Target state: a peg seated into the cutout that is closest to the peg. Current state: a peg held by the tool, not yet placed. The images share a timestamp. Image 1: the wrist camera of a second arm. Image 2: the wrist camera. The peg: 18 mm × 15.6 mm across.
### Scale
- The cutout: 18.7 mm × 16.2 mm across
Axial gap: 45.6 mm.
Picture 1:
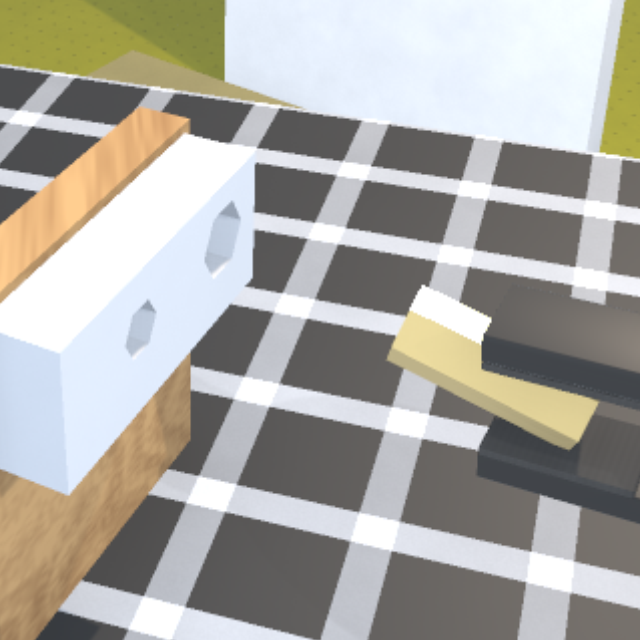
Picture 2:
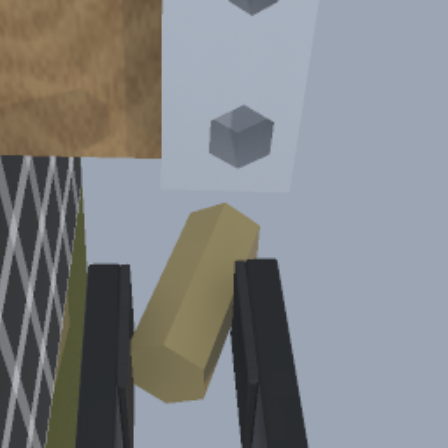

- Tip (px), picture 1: [404, 322]
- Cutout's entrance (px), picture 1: [223, 239]
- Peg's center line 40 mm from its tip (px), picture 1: [579, 409]
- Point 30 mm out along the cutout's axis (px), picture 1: [345, 274]
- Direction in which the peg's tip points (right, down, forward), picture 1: [-0.88, -0.43, 0.21]
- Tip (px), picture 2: [224, 235]
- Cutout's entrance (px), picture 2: [240, 137]
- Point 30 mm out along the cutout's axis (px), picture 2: [242, 208]
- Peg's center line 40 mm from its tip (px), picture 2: [167, 369]
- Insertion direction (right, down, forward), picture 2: [0.07, -0.78, 0.63]
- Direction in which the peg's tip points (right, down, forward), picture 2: [0.33, -0.77, 0.54]
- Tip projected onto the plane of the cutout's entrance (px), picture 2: [224, 122]
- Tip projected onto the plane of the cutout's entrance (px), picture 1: [214, 265]
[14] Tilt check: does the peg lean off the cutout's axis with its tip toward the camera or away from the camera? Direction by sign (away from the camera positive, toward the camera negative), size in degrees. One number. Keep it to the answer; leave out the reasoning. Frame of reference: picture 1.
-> -12.2
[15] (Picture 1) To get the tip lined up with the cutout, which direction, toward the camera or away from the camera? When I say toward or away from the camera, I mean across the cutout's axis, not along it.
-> Away
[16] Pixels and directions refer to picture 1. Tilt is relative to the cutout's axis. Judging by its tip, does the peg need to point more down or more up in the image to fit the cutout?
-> down
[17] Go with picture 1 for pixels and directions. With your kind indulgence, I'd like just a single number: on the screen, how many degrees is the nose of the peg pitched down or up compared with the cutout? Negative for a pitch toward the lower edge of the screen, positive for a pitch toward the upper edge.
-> +10.3°
